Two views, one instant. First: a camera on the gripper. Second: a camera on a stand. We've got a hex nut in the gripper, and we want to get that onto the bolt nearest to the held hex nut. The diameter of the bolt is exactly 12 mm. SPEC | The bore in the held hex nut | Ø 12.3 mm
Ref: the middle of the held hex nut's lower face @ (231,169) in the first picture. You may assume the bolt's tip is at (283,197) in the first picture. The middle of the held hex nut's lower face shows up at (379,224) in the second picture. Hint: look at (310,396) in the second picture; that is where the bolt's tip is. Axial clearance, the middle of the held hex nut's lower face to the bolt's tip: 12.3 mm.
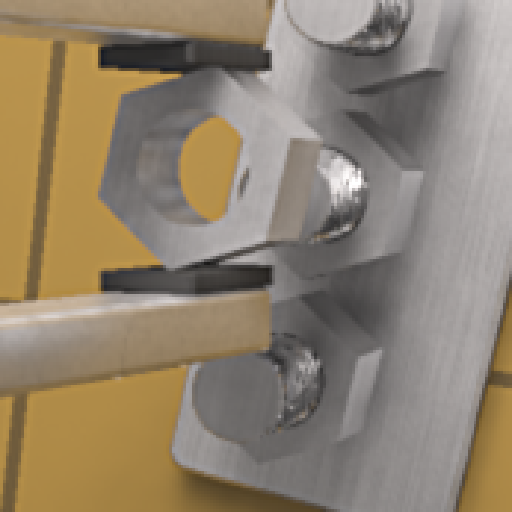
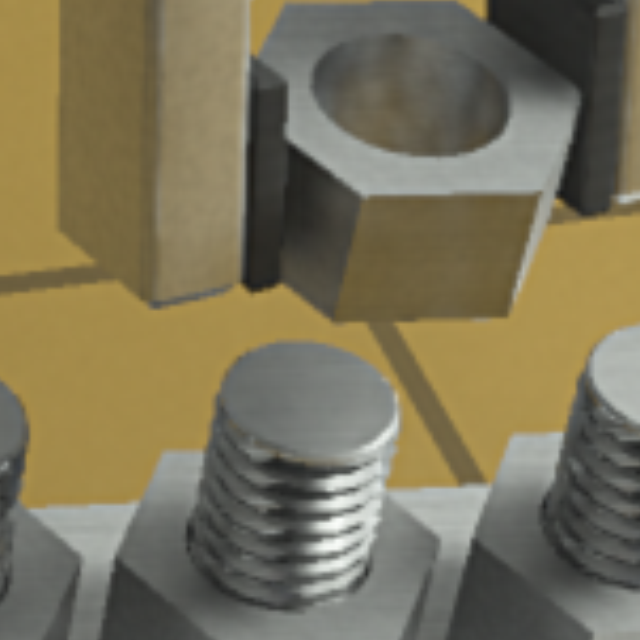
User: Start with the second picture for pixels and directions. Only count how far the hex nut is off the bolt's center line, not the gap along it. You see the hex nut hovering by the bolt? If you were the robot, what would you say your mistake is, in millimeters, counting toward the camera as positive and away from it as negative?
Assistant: -3.1 mm
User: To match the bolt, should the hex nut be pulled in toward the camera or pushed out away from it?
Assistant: Pulled in
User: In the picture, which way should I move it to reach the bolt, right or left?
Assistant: left
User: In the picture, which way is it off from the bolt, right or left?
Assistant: right
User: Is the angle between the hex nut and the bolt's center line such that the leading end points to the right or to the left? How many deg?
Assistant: left, 1°
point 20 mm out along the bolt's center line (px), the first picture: (215,200)
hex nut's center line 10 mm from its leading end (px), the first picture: (193,167)
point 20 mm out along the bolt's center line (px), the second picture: (363,151)
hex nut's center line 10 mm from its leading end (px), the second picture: (410,97)
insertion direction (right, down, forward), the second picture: [-0.06, 0.74, 0.67]
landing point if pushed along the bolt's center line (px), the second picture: (346,372)
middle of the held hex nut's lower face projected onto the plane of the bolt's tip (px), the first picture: (271,168)
